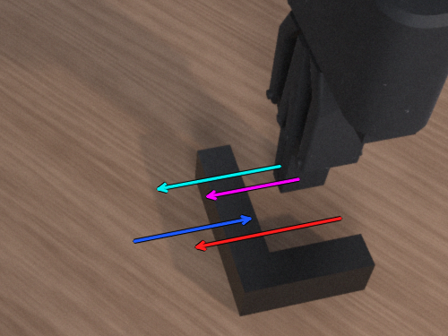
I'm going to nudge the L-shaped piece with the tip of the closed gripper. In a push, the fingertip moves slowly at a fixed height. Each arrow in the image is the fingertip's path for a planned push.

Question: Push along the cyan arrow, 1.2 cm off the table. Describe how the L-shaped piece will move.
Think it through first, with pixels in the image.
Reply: The push goes from [279, 166] to [158, 188].
In the image, it goes mostly left.
The center of mass is at [263, 242].
The push's line passes above the center of mass.
Pushing left, above the center of mass, turns it counterclockwise.
Answer: It slides, and turns counterclockwise by about 45° (seen from above).
